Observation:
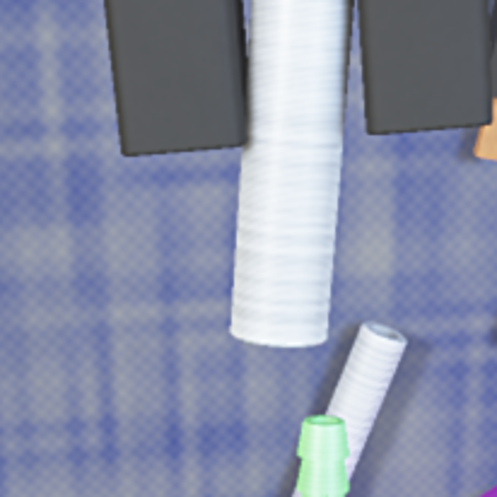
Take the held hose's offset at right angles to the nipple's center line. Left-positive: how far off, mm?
4.3 mm
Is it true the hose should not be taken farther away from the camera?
Yes
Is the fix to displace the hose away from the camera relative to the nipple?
No
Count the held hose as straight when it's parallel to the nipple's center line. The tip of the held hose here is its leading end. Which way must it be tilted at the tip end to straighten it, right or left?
right
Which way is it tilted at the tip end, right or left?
left
